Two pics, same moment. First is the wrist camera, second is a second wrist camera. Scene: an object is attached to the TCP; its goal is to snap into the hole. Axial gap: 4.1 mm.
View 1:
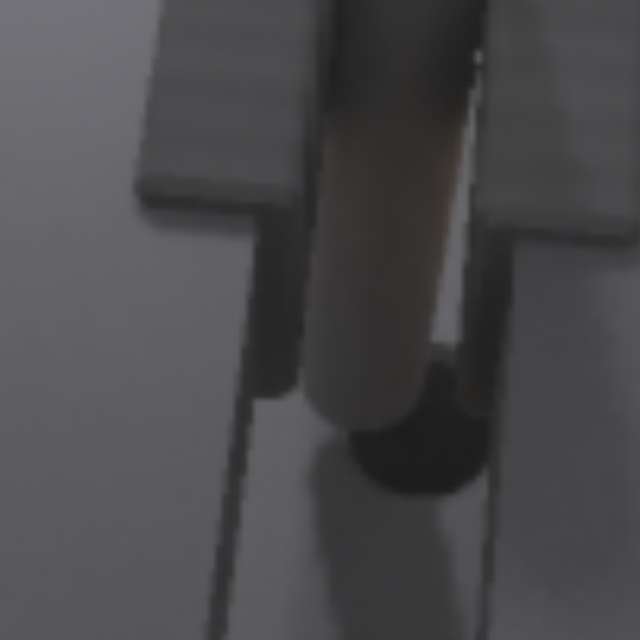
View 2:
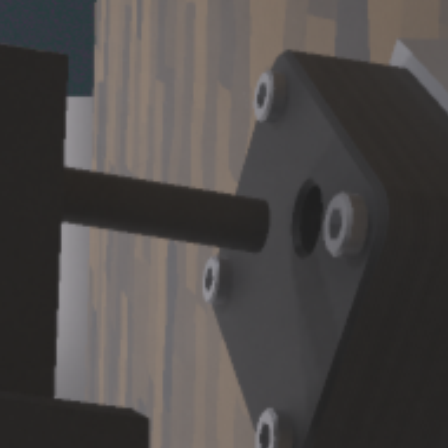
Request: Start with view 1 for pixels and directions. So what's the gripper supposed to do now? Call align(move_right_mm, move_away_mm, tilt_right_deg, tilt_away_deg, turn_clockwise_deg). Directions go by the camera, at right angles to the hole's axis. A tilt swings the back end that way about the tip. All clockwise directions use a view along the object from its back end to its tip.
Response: align(3.1, -0.2, -2, 0, 0)
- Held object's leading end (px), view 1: [361, 373]
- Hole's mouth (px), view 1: [423, 421]
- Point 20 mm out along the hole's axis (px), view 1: [444, 219]
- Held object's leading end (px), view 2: [259, 226]
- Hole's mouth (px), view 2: [306, 218]
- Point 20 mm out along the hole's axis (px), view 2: [124, 193]
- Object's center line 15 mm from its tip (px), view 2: [126, 204]
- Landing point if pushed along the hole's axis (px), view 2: [295, 231]
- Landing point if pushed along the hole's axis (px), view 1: [359, 411]
